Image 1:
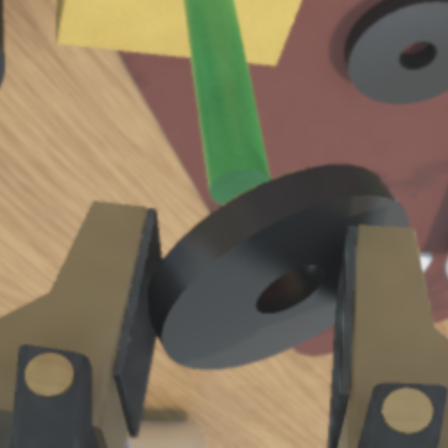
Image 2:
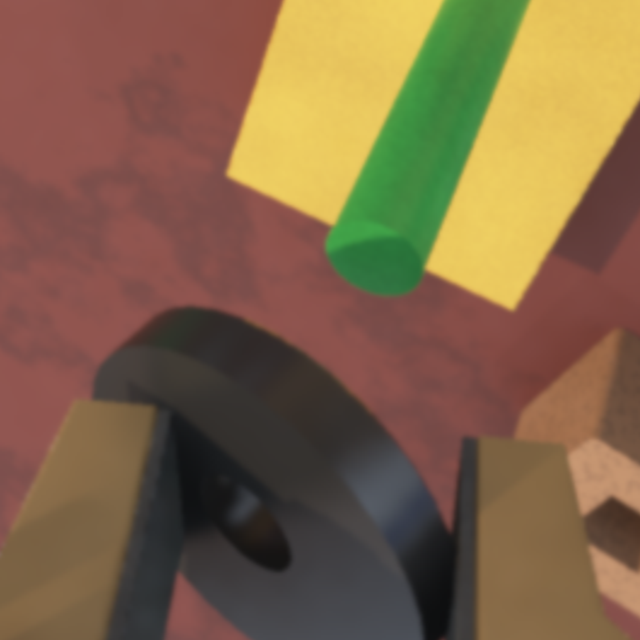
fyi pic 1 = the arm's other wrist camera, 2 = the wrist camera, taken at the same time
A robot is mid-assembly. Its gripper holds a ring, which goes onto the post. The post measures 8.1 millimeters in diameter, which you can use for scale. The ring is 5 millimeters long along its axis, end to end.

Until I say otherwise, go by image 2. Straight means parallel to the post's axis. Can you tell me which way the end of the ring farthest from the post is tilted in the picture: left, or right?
Left
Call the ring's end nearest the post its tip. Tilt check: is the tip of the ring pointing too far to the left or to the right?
right
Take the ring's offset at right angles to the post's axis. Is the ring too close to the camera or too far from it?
Too far
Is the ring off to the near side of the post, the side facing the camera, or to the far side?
far
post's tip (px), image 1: (240, 188)
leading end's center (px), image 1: (270, 257)
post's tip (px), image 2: (374, 259)
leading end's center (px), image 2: (288, 476)
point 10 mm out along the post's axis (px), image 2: (332, 354)
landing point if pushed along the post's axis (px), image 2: (357, 318)
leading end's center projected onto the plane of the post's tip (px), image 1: (250, 151)
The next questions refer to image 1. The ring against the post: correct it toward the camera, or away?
away
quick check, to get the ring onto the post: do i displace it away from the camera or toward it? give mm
away from the camera, 7.4 mm
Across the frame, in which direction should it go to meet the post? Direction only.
left
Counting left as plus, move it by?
2.0 mm
